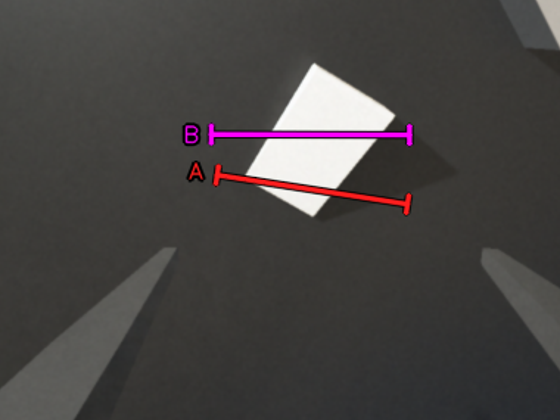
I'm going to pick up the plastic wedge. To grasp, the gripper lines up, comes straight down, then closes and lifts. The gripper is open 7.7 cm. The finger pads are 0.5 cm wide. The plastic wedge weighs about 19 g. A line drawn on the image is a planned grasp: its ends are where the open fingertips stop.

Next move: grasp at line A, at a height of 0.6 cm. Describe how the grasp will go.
It slips out of the fingers as they lift.
